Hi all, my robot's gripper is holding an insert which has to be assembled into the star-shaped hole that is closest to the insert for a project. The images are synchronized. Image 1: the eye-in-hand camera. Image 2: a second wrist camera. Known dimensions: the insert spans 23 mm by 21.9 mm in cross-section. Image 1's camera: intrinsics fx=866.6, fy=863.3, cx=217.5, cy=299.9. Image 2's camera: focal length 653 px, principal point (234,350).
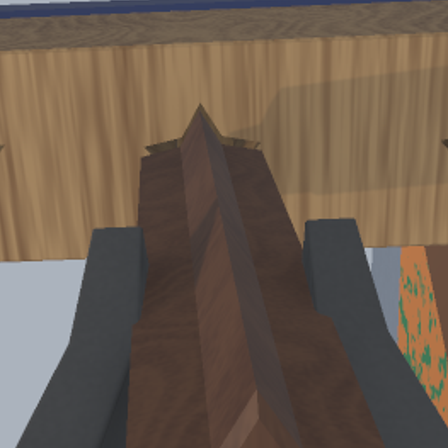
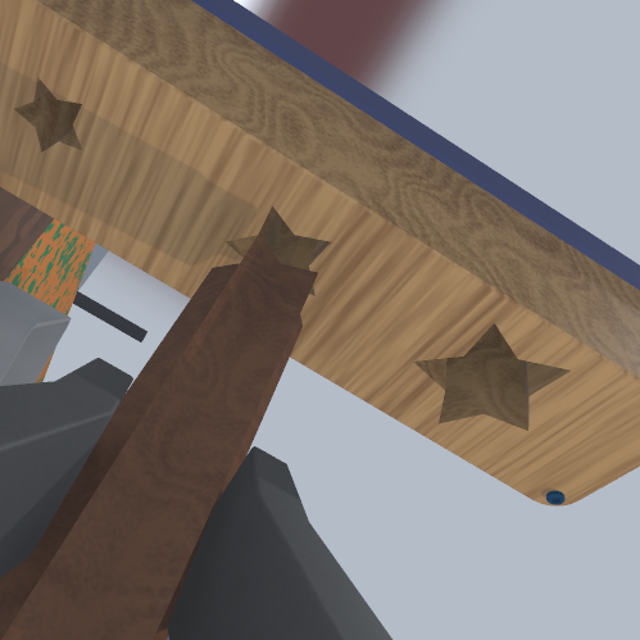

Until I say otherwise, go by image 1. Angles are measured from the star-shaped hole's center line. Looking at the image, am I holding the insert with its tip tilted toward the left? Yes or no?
Yes
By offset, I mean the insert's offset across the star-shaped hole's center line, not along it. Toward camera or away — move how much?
1.1 mm away from the camera.
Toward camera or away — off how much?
1.1 mm toward the camera.
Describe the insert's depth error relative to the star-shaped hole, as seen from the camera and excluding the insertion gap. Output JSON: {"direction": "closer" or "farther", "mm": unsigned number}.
{"direction": "closer", "mm": 1.1}
